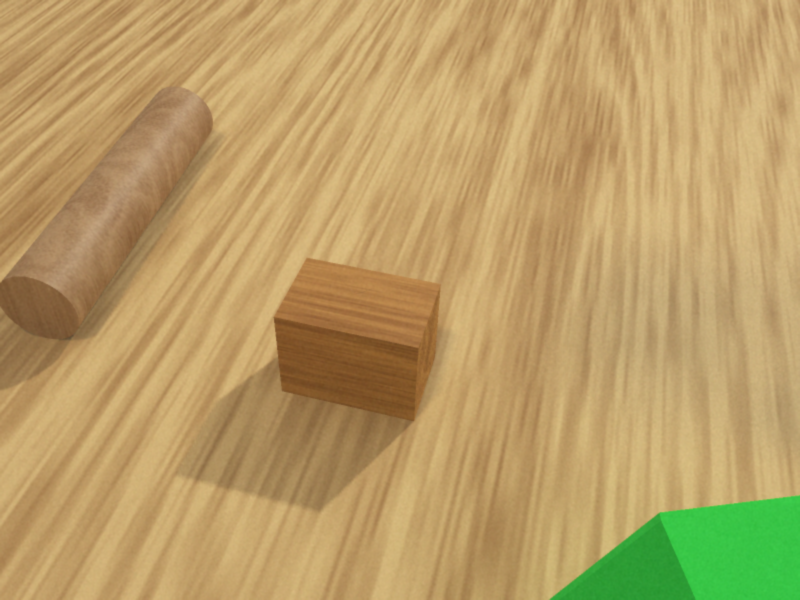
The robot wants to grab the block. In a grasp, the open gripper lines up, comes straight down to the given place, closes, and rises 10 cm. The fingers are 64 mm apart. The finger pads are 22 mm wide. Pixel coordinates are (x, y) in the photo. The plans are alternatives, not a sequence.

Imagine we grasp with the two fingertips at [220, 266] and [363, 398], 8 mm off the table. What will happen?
A finger hits the block on the way in.

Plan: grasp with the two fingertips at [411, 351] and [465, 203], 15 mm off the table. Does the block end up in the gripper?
No.

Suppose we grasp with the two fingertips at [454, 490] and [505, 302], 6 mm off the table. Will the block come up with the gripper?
No.

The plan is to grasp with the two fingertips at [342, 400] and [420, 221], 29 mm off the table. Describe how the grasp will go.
The fingers miss it, and close on air.
